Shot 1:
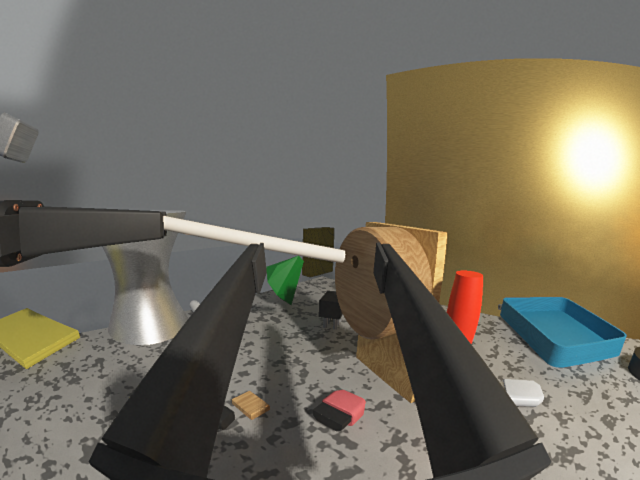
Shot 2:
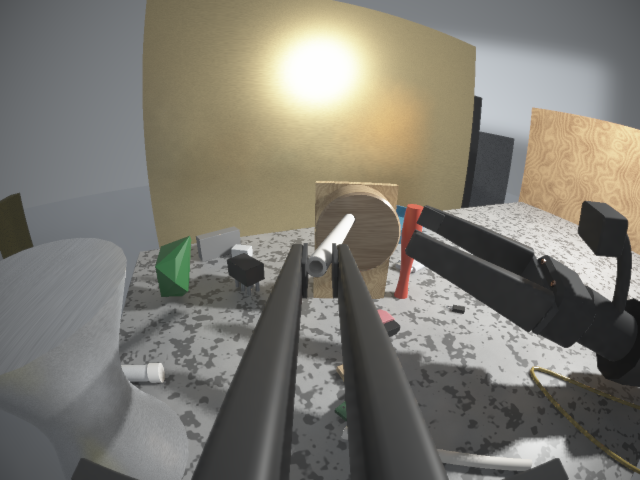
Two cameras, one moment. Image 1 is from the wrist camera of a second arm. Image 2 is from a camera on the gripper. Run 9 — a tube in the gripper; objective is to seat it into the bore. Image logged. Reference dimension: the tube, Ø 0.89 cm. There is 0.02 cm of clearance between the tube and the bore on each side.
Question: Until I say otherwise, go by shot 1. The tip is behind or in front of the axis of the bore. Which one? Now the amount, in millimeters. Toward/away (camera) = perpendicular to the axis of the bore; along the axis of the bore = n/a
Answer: Behind, 1.3 mm

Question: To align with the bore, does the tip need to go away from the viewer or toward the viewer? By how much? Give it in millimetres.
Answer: Toward, 1.3 mm

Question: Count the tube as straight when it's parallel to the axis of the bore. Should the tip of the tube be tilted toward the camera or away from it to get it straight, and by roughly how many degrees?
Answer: Away from the camera, 8.6°

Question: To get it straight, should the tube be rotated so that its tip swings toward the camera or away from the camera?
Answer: Away from the camera

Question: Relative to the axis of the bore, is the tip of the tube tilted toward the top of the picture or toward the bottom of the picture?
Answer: Down
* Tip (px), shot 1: (342, 256)
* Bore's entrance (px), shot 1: (354, 261)
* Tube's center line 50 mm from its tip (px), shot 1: (270, 243)
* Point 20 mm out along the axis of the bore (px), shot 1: (329, 263)
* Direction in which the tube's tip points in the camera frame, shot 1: [0.95, 0.18, 0.26]
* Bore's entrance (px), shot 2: (350, 219)
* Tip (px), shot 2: (349, 219)
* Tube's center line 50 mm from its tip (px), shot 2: (342, 229)
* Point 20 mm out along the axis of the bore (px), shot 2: (352, 228)
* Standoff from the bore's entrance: 8.8 mm
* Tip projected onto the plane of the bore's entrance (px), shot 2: (348, 215)
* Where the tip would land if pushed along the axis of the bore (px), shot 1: (353, 255)

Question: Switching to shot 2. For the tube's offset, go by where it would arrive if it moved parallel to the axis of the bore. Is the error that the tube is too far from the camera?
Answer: No
